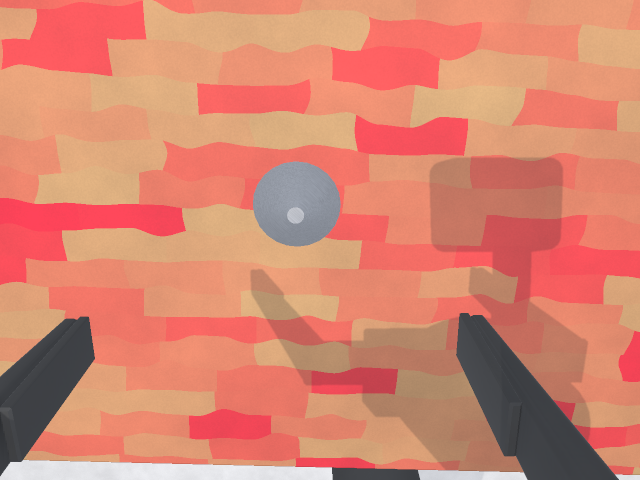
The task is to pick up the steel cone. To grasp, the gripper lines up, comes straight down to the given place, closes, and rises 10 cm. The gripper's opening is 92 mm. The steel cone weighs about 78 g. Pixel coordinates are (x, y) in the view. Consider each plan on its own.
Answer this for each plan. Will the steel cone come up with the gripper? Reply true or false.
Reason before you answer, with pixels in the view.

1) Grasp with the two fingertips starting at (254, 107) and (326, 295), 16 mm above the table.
Way in: clear.
The fingers overlap it by 3 mm from their tips.
They meet a corner or a slope.
That's too steep for friction to hold.
Answer: false

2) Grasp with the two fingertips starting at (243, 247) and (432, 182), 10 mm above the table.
Way in: clear.
The fingers overlap it by 8 mm from their tips.
They meet a corner or a slope.
That's too steep for friction to hold.
Answer: false
